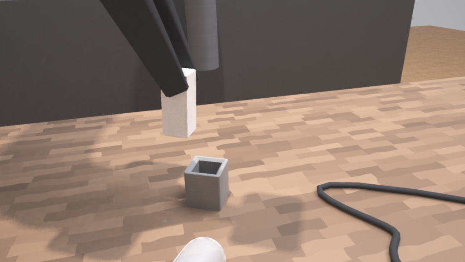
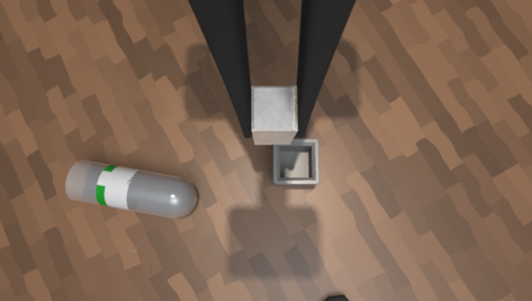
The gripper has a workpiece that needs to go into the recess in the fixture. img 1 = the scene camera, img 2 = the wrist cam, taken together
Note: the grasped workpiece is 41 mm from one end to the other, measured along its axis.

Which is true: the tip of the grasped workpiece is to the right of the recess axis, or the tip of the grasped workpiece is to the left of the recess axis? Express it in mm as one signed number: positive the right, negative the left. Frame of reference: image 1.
-16.5
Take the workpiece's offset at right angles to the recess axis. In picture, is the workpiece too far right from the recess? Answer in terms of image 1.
No
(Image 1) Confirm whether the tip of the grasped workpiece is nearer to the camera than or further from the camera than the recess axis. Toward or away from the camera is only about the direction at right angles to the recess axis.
nearer
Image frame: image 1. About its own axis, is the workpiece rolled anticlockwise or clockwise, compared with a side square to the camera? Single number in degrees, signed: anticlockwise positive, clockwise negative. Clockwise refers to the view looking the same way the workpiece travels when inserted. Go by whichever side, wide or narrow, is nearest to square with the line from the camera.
-22
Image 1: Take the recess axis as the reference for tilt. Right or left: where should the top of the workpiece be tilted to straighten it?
left
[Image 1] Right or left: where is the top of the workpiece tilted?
right
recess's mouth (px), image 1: (206, 165)
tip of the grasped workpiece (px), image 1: (179, 132)
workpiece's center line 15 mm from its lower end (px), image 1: (179, 111)
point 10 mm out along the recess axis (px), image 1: (205, 152)
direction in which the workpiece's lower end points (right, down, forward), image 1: [-0.03, 0.92, 0.38]
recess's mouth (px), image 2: (296, 161)
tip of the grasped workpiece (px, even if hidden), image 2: (271, 127)
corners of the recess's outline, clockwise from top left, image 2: (280, 145), (312, 145), (312, 177), (280, 177)
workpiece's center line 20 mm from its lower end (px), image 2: (273, 119)
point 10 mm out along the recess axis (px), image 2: (297, 158)
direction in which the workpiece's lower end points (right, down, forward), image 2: [-0.01, 0.11, 0.99]
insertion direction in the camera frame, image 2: [0.03, 0.15, 0.99]
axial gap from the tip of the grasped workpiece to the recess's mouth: 30.2 mm
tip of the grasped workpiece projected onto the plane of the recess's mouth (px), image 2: (272, 139)
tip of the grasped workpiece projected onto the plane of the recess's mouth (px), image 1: (183, 172)
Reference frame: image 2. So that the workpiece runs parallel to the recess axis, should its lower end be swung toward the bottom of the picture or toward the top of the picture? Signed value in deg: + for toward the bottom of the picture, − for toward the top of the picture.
3
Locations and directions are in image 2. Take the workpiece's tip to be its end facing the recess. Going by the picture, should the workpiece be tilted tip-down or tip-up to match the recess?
tip-down
